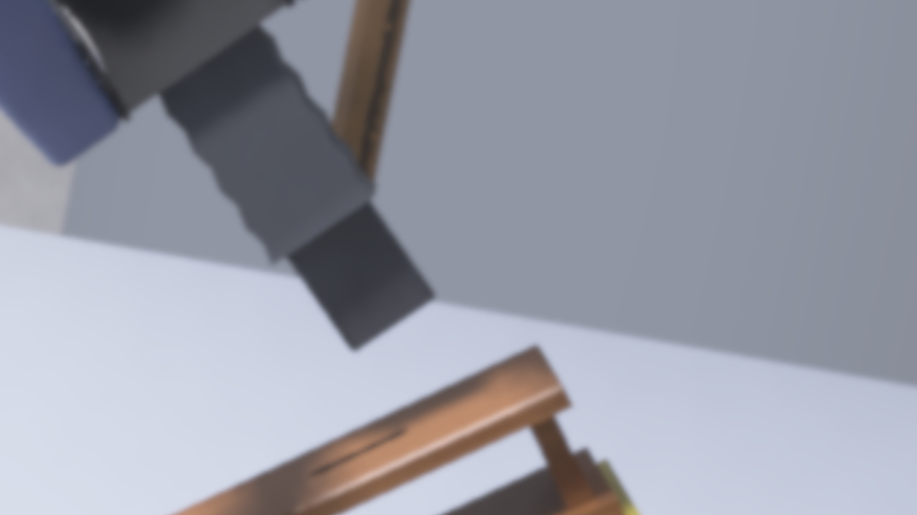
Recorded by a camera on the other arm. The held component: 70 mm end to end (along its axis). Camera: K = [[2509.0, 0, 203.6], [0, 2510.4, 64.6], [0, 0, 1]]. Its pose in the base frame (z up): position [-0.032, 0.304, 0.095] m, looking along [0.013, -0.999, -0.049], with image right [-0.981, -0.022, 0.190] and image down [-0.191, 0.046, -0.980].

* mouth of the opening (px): x=359, y=452
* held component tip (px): x=394, y=324
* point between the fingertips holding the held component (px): x=171, y=11
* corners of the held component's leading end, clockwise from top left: x=355, y=349, x=434, y=296, x=434, y=299, x=354, y=352
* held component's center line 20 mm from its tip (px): x=287, y=171
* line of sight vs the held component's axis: 81 degrees
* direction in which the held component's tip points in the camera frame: [0.57, 0.82, 0.02]
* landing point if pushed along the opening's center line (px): x=439, y=417
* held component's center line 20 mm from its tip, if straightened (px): x=313, y=155
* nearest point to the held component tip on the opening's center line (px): x=314, y=360

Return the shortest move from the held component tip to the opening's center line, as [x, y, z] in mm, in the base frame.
[7.5, -1.3, -5.6]

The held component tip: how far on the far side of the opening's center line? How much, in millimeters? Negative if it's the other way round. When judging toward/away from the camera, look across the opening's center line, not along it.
-2

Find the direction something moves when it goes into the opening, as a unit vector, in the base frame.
[-0.60, 0.01, -0.80]

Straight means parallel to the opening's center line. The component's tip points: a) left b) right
b

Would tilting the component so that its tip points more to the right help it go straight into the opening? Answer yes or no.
no
